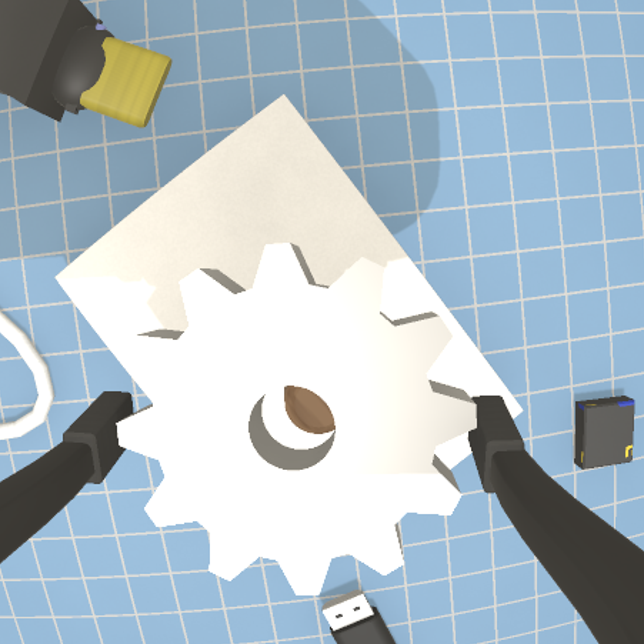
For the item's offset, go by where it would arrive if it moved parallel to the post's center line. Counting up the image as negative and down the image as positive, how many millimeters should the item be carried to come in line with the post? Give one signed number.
+1.7 mm
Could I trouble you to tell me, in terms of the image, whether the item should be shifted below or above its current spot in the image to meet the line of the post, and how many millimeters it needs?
Below, 1.7 mm
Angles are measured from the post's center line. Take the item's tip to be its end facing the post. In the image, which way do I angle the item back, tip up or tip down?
Tip up
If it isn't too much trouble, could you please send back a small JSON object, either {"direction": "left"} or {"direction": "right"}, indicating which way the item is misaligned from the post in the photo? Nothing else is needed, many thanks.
{"direction": "left"}
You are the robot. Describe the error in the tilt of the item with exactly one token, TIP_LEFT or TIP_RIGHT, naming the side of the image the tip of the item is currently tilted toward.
TIP_RIGHT
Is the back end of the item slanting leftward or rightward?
It slants leftward.
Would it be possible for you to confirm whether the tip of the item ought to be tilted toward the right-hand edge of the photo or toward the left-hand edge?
It ought to be tilted toward the left-hand edge.
